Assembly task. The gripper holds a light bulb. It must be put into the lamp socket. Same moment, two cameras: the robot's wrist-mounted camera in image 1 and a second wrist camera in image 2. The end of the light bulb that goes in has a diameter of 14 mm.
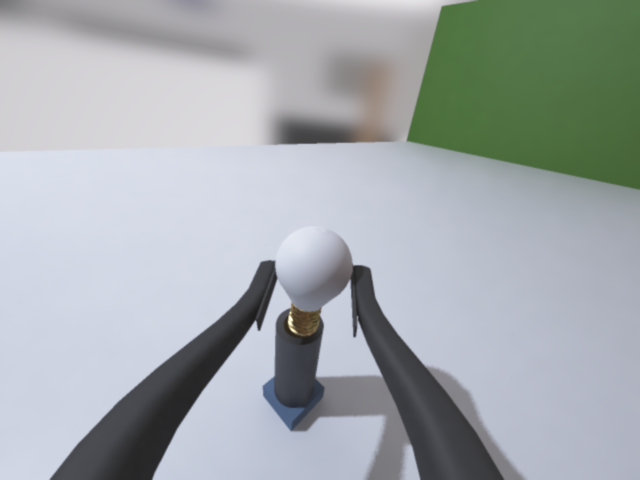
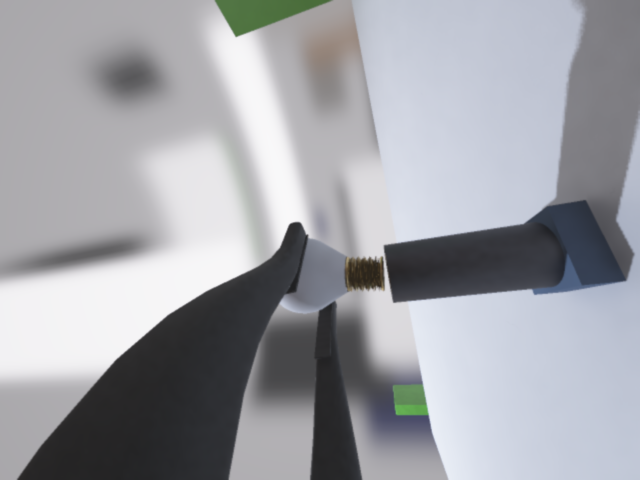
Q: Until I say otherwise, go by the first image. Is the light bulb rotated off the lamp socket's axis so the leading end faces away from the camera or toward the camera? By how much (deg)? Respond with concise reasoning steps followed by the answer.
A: If it were straight, the light bulb would be seen about 41° from end-on
It's seen about 47° from end-on
Its back end leans 47 - 41 = 6° away from the camera, so its leading end points toward the camera
=> toward, 6°

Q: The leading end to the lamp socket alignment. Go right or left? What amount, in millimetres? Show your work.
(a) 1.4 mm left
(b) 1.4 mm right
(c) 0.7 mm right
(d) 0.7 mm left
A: Leading end at (302, 324), lamp socket at (299, 324)
Gap along the axis ≈ 1.5 mm
Pushed straight in, it lands at (302, 327)
Its miss has a component of 3.0 px right
Scale that way ≈ 2.17 px/mm
Offset = 3.0 / 2.17 = 1.4 mm
=> a

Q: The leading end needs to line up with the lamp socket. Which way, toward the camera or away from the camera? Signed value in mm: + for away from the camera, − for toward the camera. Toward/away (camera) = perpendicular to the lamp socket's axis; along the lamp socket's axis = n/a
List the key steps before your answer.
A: The first image: leading end at (302, 324), lamp socket at (299, 324)
The second image: leading end at (384, 273), lamp socket at (388, 273)
Let g be the gap along the axis, d the offset away from the first image's camera, and s the offset to the right in the first image
s ≈ 1.4 mm
In the first image it looks -0.2 mm out along the axis: 0.66 g + 0.75 d - 0.01 s = -0.2
In the second image it looks 1.5 mm out along the axis: 1.0 g + 0.02 d - 0.01 s = 1.5
Solving: g = 1.5 mm, d = -1.6 mm
=> +1.6

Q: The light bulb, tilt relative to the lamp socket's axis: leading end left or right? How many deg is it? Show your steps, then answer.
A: Leading end at (302, 324)
30 mm back along its center line: (313, 268)
If it were straight, that would be at (308, 272)
The difference has a component of 4.8 px right
At about 2.49 px/mm, that's 4.8 / 2.49 = 1.9 mm
Its back end leans asin(1.9 / 30) = 4° that way, so its leading end points left
=> left, 4°
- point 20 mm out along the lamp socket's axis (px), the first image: (303, 291)
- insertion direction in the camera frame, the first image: [-0.11, 0.86, 0.49]
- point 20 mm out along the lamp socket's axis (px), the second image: (337, 279)
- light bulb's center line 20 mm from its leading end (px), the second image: (332, 274)
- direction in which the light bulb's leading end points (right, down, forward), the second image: [0.96, -0.05, -0.27]
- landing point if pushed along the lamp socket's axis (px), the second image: (388, 272)
